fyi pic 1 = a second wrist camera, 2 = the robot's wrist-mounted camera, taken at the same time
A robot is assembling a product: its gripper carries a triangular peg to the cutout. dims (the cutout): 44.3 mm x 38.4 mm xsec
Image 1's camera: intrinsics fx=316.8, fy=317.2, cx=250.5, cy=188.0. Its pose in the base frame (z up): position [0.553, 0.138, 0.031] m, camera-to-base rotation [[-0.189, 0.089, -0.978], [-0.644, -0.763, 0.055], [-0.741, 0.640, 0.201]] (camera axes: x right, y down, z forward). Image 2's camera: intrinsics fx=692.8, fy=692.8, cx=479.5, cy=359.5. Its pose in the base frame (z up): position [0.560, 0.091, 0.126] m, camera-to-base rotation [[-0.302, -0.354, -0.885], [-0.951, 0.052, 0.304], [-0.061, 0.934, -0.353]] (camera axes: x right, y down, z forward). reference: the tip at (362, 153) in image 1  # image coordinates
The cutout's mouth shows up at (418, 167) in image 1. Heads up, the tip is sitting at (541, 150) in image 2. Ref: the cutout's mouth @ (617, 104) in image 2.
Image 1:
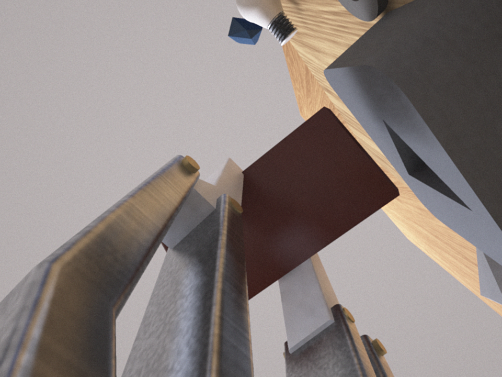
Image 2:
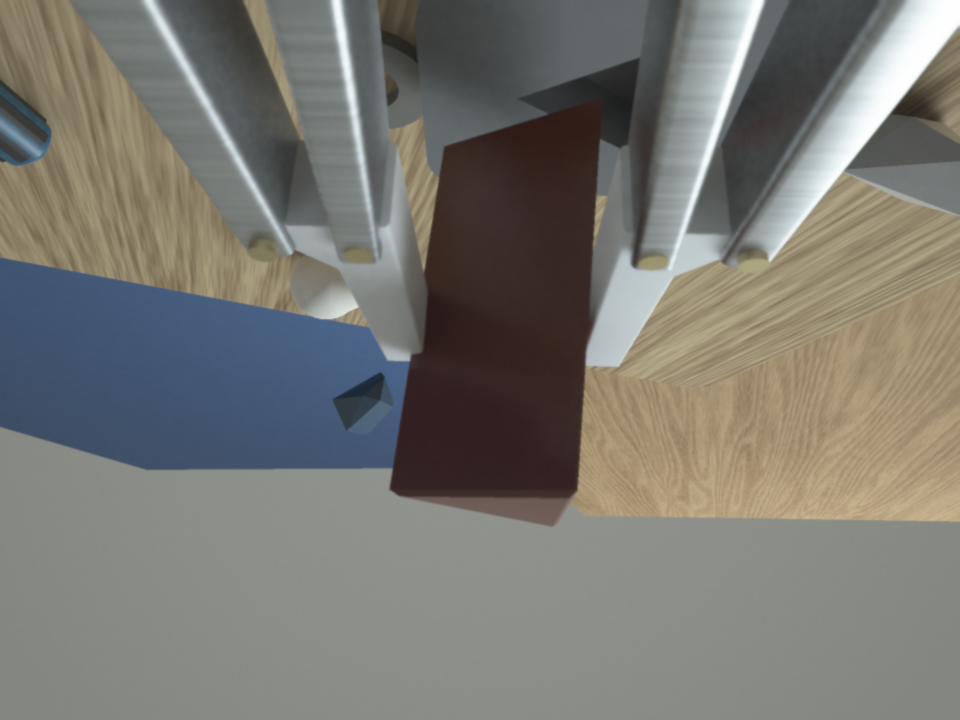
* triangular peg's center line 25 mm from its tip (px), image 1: (311, 191)
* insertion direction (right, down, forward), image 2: [0.06, -0.93, 0.35]
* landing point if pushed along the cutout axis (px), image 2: (543, 108)
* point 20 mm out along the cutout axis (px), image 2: (618, 170)
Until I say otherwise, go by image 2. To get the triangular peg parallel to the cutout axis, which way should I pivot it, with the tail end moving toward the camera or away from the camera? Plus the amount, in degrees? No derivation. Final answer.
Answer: 0°
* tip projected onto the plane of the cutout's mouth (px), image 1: (389, 131)
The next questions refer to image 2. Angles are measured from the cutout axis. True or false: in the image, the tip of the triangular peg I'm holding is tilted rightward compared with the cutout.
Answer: True
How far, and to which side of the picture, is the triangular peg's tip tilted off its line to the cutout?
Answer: 3° to the right
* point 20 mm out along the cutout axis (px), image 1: (377, 199)
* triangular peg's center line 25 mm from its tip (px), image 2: (533, 236)
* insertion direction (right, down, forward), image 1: [0.74, -0.64, -0.20]
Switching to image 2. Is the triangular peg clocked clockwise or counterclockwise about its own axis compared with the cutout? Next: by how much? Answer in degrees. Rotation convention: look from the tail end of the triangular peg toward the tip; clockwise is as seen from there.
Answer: 2° counterclockwise
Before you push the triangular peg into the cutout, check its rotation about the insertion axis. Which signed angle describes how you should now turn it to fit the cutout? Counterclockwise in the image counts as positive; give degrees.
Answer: -2°
